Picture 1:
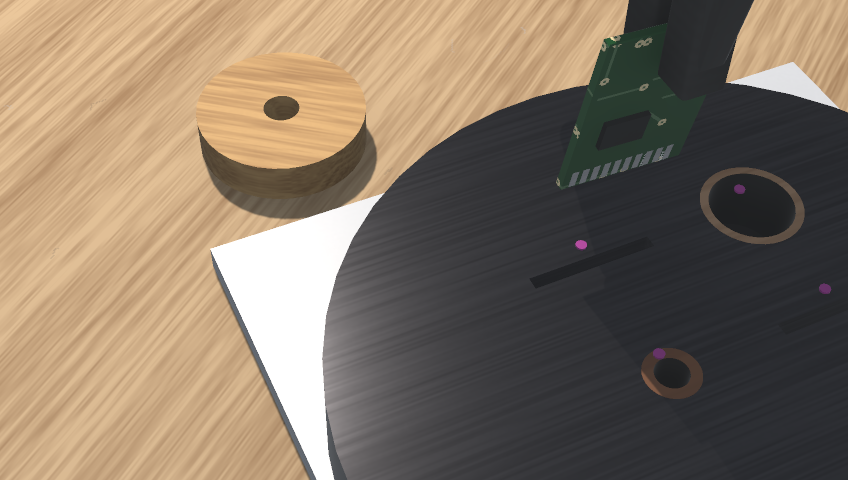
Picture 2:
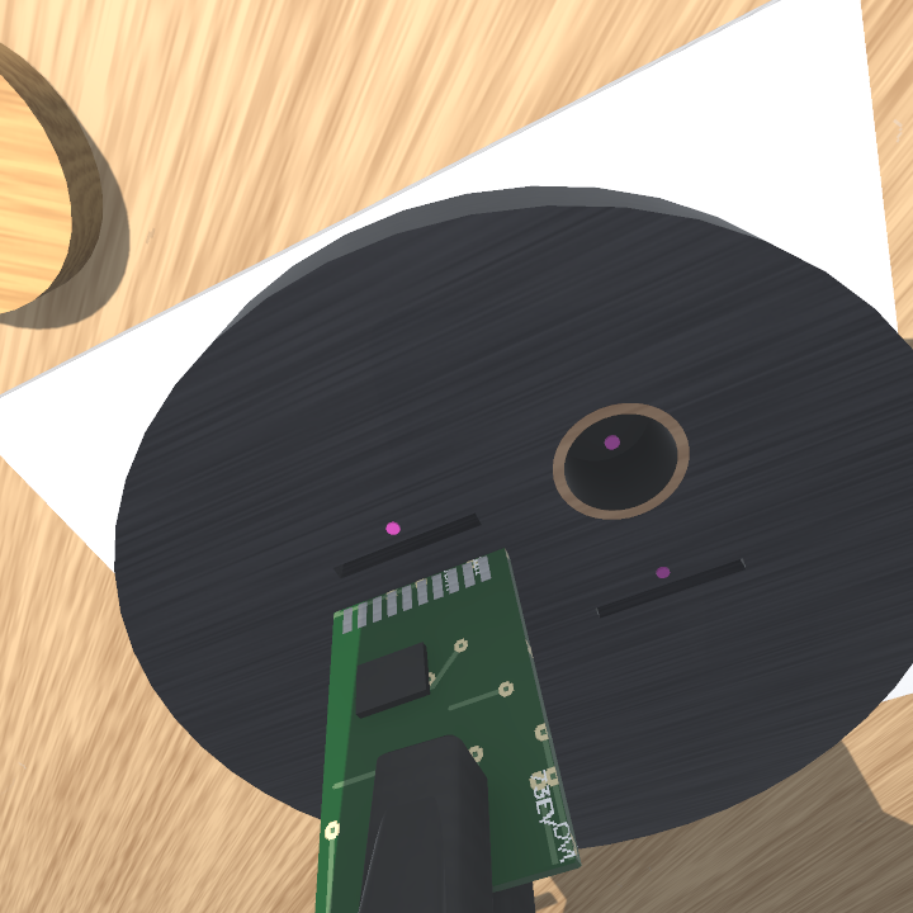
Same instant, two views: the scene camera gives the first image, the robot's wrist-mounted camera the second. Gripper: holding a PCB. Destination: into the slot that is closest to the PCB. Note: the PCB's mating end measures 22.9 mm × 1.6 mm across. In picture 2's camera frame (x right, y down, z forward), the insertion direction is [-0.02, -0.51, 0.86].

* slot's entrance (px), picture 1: x=592, y=262
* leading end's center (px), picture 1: x=618, y=169
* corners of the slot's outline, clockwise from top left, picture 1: x=529, y=278, x=647, y=236, x=654, y=245, x=535, y=288
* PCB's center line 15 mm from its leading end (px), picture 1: x=641, y=110
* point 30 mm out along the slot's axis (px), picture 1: x=618, y=137
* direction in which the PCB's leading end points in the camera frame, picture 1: [-0.11, 0.56, 0.82]
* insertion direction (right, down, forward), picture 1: [-0.03, 0.64, 0.76]
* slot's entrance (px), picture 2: x=405, y=546
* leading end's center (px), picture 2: x=419, y=583
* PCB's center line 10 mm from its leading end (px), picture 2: x=425, y=652
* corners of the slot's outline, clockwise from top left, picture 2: x=332, y=568, x=475, y=512, x=481, y=524, x=340, y=578
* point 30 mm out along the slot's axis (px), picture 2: x=391, y=720
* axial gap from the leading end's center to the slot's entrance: 15.9 mm
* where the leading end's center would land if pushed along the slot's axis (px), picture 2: x=423, y=508
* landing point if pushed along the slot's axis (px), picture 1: x=604, y=232

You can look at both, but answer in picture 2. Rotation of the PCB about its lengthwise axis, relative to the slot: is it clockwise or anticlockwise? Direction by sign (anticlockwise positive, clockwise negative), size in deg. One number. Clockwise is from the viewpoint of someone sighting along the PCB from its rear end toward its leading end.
-1

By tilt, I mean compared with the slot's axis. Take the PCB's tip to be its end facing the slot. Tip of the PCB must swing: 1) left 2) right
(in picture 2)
2

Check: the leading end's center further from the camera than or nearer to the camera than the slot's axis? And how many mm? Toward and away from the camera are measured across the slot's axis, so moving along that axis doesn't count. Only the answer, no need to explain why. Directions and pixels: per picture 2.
7.2 mm nearer

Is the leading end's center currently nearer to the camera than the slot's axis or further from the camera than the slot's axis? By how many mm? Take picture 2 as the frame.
7.2 mm nearer

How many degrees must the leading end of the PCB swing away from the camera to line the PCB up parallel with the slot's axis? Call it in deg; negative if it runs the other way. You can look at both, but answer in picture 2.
6

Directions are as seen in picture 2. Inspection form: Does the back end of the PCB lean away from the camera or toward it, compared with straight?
The back end leans 6° away from the camera.

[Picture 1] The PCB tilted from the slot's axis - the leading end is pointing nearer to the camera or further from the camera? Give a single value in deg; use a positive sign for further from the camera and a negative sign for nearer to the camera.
5

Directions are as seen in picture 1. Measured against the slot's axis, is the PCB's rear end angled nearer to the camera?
yes
